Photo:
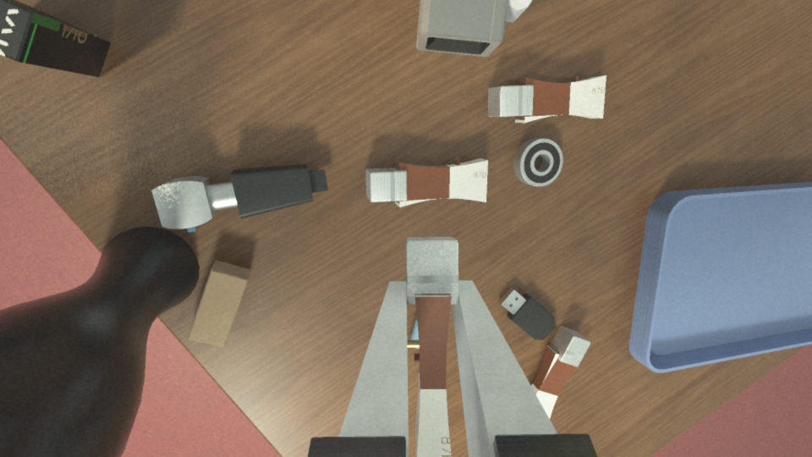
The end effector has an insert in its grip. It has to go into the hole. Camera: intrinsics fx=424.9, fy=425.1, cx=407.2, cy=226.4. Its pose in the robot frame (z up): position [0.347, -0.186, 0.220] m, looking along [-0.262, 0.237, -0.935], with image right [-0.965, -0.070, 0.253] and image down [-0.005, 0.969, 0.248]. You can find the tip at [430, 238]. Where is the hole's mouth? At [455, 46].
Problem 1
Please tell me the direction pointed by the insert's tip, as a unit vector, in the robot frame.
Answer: [0.03, -0.98, -0.21]
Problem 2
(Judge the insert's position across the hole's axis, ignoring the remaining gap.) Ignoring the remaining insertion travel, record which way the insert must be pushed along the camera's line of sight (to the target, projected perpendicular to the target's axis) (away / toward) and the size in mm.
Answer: Toward, 4 mm
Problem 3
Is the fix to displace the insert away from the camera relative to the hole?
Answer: No
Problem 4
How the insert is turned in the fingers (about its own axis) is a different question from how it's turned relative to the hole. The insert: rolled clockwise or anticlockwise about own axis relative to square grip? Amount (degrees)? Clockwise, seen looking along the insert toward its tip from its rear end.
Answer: 1° anticlockwise
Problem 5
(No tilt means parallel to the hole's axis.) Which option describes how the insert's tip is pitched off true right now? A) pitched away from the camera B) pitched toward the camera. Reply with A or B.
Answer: A
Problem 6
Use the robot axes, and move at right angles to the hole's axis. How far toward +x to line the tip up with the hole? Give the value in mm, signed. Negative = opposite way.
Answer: 0
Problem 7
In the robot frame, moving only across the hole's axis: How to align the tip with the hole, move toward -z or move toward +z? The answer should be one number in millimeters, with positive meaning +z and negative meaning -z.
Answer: +4
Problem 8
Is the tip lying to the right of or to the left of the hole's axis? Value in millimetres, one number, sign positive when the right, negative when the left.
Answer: -1
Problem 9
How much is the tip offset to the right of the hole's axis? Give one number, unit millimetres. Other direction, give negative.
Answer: -1
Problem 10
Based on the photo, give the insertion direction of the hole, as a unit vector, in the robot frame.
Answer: [-0.03, -1.00, -0.02]
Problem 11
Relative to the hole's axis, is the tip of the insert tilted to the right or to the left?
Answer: Left
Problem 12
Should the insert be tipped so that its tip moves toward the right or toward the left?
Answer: Its tip should move toward the right.
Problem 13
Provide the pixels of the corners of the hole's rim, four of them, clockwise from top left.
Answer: [428, 37], [489, 43], [479, 54], [426, 49]
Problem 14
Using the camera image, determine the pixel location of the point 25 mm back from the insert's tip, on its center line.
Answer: [431, 321]
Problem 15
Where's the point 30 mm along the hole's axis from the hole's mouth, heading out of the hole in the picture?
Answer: [443, 160]
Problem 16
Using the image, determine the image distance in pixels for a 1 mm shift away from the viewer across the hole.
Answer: 0.8
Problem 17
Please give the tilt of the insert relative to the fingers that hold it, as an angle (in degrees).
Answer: 59
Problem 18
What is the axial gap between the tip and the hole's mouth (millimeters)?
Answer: 54
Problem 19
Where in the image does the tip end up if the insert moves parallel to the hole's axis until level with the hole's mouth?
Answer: [451, 48]
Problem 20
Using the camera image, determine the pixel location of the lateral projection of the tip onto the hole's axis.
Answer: [434, 242]
